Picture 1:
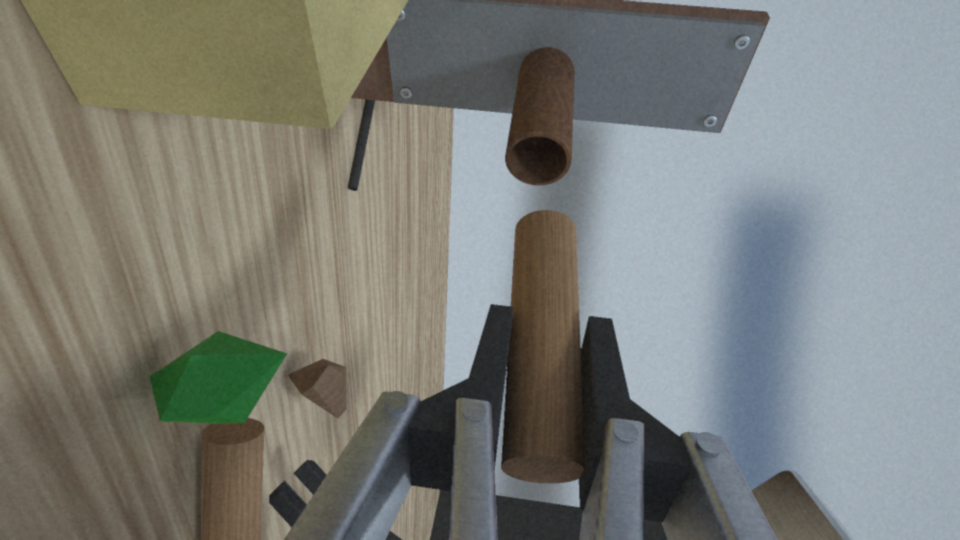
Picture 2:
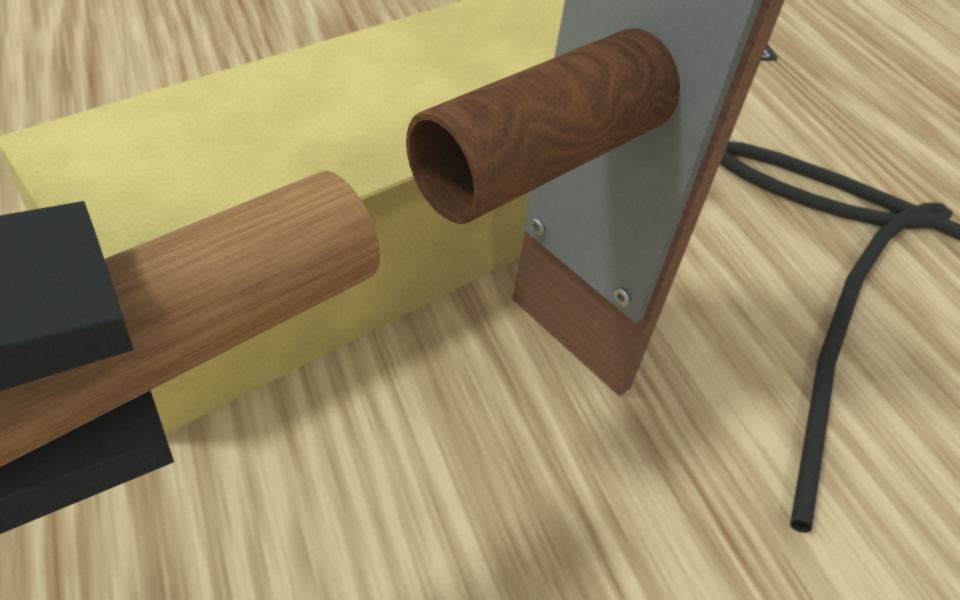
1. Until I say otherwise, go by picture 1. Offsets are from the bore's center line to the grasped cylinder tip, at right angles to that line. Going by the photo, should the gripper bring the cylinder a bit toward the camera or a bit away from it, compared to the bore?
A bit toward the camera, 6.5 mm.
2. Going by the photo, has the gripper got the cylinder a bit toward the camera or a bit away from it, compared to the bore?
A bit away from the camera, 6.5 mm.
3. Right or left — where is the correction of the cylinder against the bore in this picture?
Left
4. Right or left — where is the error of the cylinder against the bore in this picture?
Right
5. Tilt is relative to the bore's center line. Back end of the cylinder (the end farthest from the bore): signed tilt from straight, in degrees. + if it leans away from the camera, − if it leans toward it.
2°
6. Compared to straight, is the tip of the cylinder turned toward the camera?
Yes
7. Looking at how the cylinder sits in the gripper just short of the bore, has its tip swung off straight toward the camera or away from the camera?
Its tip has swung 2° toward the camera.
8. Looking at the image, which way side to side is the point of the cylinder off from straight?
Left
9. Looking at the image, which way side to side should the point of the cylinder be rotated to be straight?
Right
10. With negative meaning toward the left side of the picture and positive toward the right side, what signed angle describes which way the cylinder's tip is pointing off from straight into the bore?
-3°
